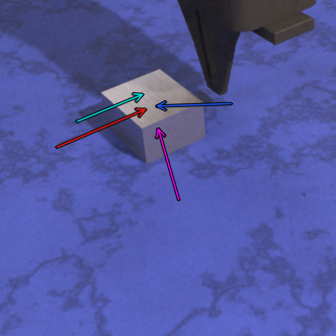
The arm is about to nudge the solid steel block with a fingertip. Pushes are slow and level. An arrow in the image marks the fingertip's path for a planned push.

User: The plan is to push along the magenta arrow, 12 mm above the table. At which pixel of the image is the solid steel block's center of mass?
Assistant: [153, 114]

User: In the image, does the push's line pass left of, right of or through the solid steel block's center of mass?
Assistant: Through it

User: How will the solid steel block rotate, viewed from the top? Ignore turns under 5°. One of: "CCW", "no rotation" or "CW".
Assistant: no rotation
